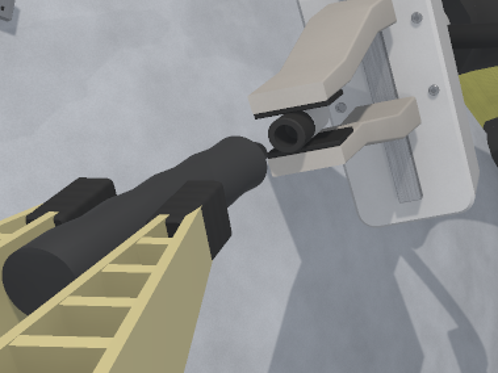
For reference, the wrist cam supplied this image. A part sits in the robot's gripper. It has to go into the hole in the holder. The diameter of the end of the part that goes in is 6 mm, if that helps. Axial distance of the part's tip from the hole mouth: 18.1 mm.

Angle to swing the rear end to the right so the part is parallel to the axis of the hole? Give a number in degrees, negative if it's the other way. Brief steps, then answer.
Tip at (257, 152)
50 mm back along its center line: (117, 238)
If it were straight, that would be at (143, 241)
The difference has a component of 26.4 px to the left
At about 5.45 px/mm, that's 26.4 / 5.45 = 4.8 mm
Its rear end leans asin(4.8 / 50) = 6° that way, so its tip points to the right
=> 6
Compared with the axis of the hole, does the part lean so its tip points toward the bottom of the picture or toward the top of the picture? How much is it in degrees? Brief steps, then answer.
Tip at (257, 152)
50 mm back along its center line: (117, 238)
If it were straight, that would be at (143, 241)
The difference has a component of 2.6 px toward the top of the picture
At about 5.07 px/mm, that's 2.6 / 5.07 = 0.5 mm
Its rear end leans asin(0.5 / 50) = 1° that way, so its tip points toward the bottom of the picture
=> Down, 1 deg
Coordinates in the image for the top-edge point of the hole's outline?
(284, 124)
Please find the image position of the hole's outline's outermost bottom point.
(287, 147)
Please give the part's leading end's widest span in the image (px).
24 px
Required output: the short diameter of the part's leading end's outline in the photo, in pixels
20 px
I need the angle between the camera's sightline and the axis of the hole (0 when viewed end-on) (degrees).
27 deg
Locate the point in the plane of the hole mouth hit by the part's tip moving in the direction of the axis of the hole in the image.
(283, 132)
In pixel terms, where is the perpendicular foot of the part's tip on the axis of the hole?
(260, 156)
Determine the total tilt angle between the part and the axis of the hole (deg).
6 deg
